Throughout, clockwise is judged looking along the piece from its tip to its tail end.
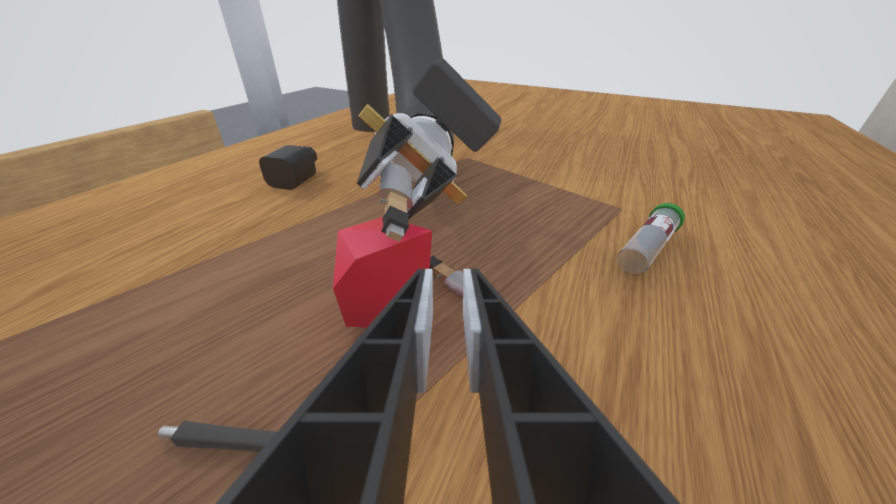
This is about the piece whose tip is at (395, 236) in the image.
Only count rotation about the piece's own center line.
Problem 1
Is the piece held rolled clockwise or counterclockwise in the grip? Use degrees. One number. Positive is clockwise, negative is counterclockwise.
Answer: -10
